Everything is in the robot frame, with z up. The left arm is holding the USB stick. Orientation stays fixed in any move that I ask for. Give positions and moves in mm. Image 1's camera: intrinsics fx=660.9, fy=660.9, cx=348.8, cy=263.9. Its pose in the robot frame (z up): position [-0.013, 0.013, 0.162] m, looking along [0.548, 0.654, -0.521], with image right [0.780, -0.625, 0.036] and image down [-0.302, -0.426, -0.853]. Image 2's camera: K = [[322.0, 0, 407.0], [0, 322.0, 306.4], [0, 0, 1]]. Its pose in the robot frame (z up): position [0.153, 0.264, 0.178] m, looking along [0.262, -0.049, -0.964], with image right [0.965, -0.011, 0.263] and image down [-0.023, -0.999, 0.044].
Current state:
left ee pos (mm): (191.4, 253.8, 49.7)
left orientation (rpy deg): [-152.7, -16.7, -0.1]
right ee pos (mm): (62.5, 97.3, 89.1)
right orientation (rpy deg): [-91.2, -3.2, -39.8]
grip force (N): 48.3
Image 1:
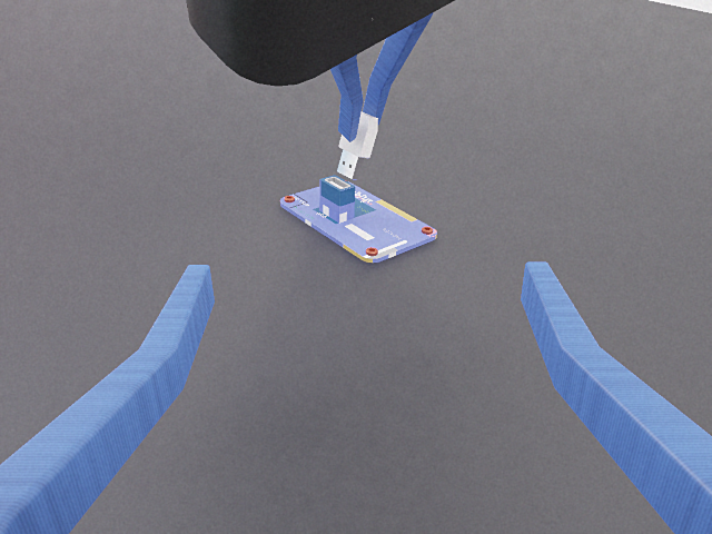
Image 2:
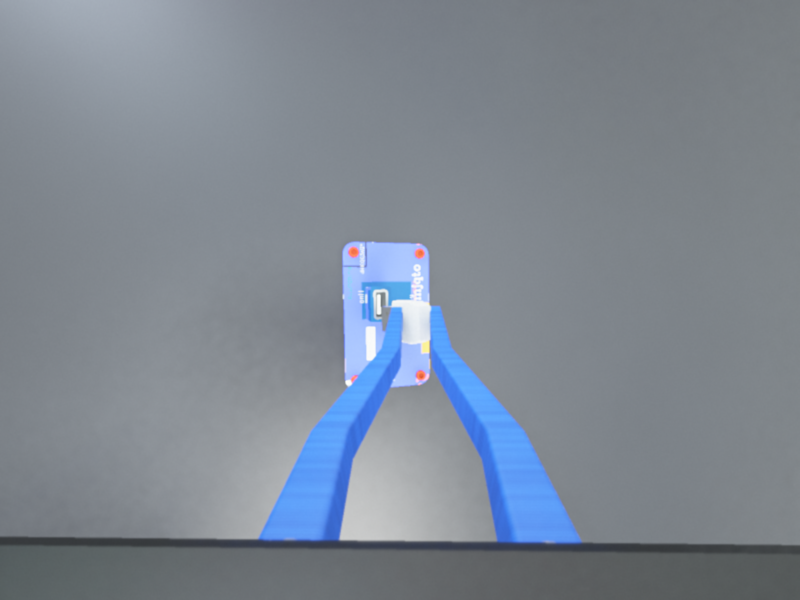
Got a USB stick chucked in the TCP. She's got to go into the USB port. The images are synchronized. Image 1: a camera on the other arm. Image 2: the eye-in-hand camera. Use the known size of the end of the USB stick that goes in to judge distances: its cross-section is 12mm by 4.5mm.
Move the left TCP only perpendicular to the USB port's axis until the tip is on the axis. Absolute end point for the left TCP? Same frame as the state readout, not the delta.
(190.4, 260.4, 49.7)
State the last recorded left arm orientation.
[-152.7, -16.7, -0.1]
